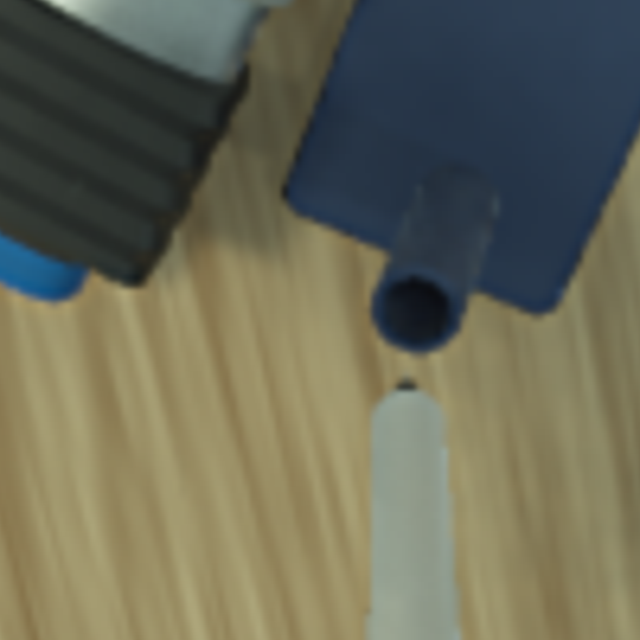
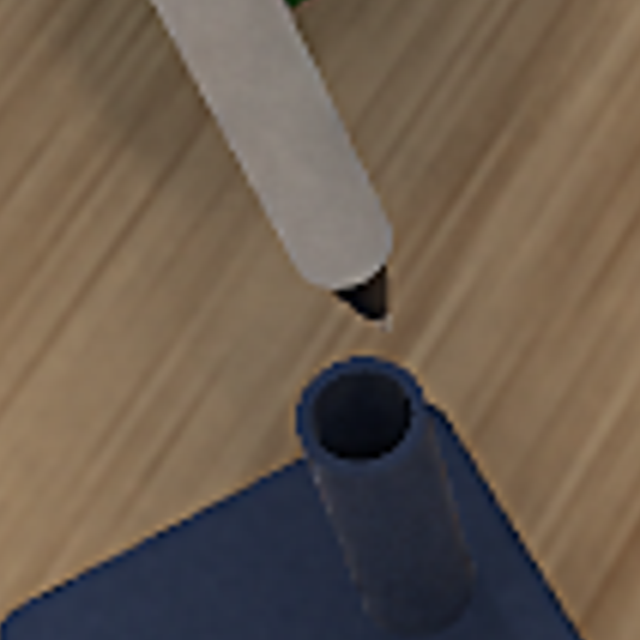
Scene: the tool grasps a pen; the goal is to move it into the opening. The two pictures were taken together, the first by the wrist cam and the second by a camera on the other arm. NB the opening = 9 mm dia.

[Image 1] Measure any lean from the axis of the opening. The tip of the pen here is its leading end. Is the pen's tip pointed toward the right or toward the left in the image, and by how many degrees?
Toward the left, 8°

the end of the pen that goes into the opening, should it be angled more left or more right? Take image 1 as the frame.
right

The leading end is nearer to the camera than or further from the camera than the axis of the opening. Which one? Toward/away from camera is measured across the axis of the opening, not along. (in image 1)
further

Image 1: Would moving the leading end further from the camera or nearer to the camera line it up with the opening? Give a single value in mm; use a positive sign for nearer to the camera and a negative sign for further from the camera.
4.8

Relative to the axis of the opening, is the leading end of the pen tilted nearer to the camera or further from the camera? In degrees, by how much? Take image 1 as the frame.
further, 4°

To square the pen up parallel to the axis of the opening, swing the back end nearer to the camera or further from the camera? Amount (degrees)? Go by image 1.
further, 4°
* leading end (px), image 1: (406, 378)
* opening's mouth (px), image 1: (416, 310)
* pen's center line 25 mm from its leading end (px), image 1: (409, 467)
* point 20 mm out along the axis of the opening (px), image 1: (391, 376)
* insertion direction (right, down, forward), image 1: [0.13, -0.43, 0.89]
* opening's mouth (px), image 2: (361, 415)
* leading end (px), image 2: (385, 328)
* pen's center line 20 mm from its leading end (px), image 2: (318, 197)
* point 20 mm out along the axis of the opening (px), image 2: (326, 311)
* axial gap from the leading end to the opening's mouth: 8.8 mm
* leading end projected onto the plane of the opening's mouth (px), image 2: (398, 373)
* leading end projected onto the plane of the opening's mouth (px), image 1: (416, 349)

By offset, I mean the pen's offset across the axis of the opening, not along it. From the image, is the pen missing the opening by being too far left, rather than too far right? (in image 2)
No
